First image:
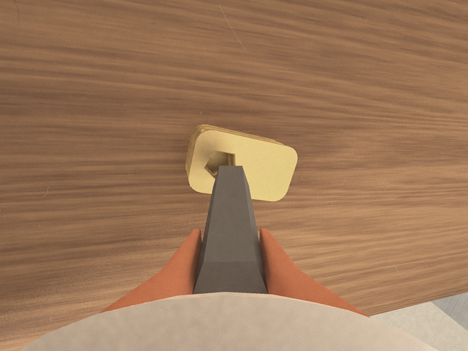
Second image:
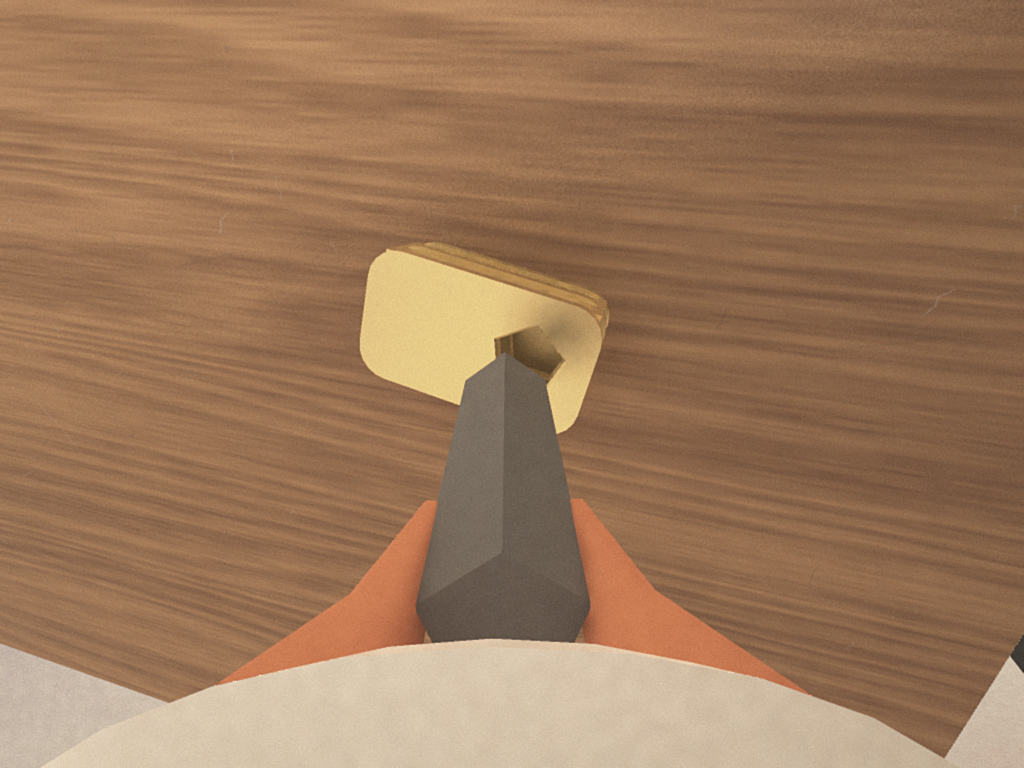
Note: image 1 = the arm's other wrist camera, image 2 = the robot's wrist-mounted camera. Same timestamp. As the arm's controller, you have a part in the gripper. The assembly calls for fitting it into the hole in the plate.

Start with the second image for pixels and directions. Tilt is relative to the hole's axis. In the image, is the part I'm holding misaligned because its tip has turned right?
No
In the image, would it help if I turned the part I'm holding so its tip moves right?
Yes
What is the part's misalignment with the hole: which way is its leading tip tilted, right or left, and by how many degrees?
Left, 15 degrees
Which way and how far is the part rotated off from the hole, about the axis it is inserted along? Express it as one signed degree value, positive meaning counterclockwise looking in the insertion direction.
+15°
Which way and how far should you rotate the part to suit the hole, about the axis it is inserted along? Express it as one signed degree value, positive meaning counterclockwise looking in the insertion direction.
-15°
